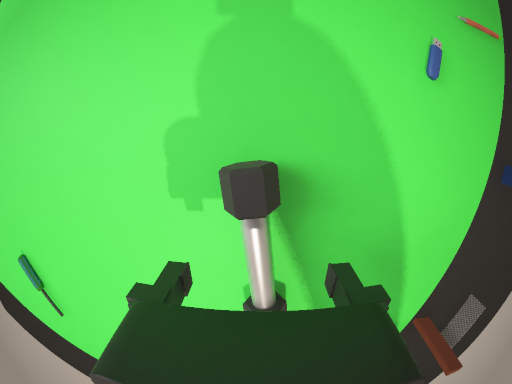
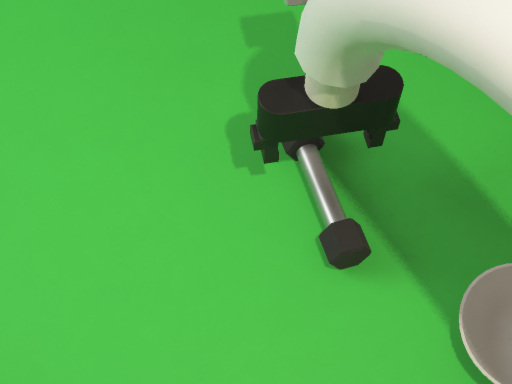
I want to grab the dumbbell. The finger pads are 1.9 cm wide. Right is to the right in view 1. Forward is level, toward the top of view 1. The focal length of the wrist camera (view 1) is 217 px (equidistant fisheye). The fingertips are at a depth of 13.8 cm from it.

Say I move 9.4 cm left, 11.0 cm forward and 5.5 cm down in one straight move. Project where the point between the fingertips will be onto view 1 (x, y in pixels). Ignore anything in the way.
(148, 114)

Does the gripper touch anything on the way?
Yes.

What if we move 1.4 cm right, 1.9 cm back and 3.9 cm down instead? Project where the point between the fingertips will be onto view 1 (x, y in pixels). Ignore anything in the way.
(274, 265)

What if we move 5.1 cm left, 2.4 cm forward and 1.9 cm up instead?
(169, 257)

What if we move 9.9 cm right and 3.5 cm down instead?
(371, 245)

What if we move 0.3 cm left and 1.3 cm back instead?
(253, 290)
